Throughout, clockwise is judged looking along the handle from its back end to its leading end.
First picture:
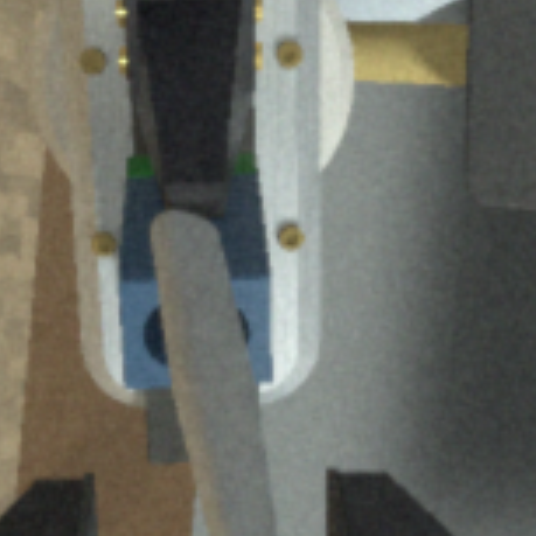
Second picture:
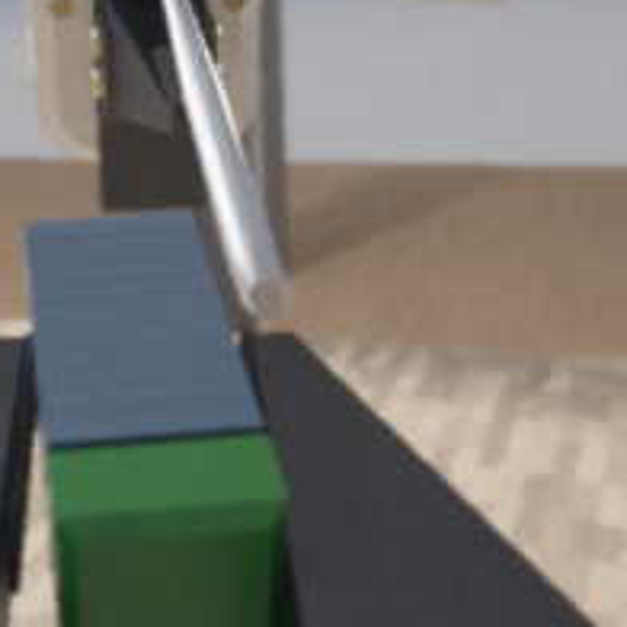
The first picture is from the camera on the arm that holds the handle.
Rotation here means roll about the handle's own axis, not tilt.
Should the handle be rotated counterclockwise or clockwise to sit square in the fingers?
Counterclockwise
